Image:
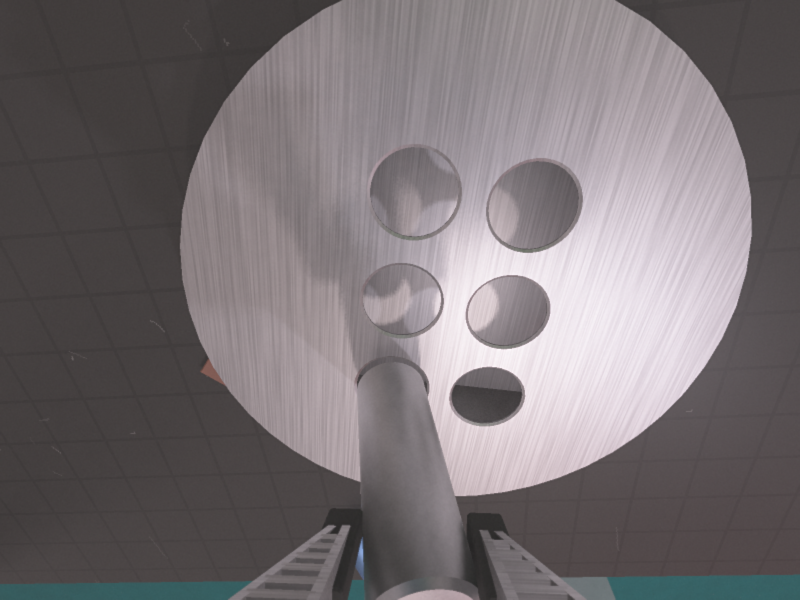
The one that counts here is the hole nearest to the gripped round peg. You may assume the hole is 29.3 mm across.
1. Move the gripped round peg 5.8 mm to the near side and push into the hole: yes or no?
No. That move goes the wrong way. Swing the gripped round peg's back end 9° left, pivoting on its tip. Move the gripped round peg 5.8 mm to the far side. Then slide it straight in.

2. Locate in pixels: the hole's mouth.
x=391, y=387

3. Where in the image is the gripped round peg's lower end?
x=390, y=387

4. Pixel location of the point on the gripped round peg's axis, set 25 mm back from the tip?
x=397, y=433

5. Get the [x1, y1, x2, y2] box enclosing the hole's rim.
[356, 358, 427, 415]

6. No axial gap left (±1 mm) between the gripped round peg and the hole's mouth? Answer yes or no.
no

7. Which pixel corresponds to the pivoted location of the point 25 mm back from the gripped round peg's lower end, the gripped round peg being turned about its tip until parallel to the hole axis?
x=386, y=434

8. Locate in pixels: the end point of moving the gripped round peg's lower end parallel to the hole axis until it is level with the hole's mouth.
x=391, y=376
